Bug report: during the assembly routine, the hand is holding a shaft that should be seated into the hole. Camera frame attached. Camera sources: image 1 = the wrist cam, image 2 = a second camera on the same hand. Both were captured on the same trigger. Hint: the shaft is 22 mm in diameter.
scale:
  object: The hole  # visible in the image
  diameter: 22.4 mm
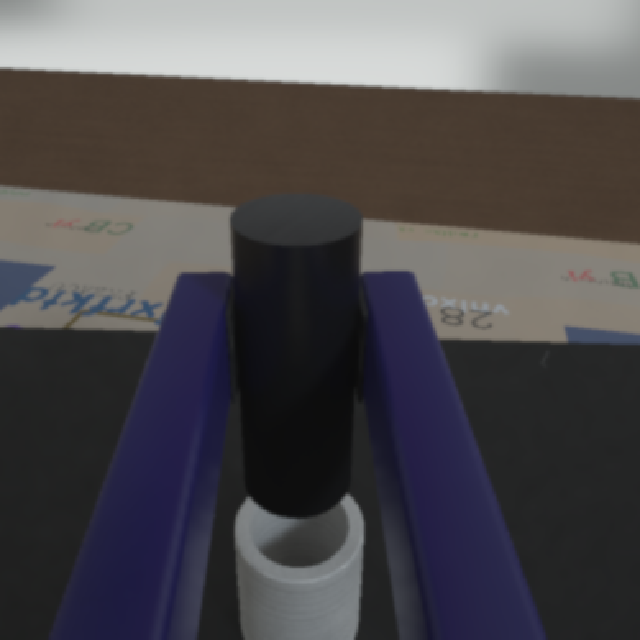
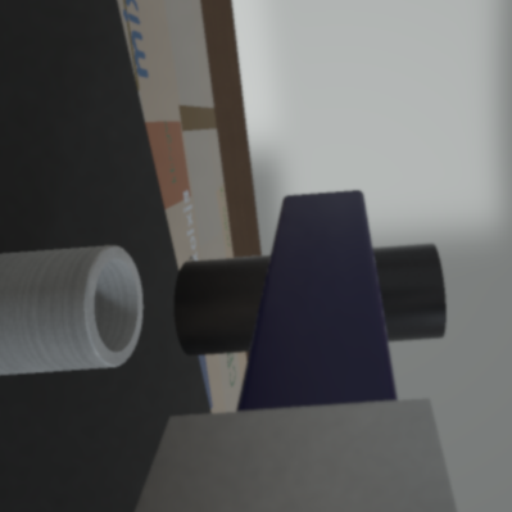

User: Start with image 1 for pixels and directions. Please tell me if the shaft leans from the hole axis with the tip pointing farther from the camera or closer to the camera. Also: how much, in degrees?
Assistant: 0.0°
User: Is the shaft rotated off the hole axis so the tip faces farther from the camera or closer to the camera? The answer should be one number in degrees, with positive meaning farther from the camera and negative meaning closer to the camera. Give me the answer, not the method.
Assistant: 0.0
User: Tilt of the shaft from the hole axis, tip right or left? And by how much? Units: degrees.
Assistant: 0.0°
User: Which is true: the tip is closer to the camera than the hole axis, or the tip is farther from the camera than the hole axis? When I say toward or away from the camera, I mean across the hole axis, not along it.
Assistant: Closer
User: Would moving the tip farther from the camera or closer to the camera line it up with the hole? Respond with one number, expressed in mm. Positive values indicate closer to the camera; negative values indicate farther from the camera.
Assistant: -4.1
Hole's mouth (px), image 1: (299, 523)
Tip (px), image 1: (297, 475)
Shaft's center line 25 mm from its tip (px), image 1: (297, 376)
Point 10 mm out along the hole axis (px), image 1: (299, 491)
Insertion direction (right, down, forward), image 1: [0.00, 0.90, 0.44]
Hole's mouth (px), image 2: (118, 304)
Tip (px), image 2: (190, 307)
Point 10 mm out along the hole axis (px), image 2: (159, 301)
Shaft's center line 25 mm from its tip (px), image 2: (296, 300)
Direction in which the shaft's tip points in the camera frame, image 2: [-1.00, 0.08, 0.02]
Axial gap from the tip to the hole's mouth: 18.9 mm
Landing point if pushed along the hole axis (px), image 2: (111, 313)
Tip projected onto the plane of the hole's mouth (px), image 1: (297, 539)
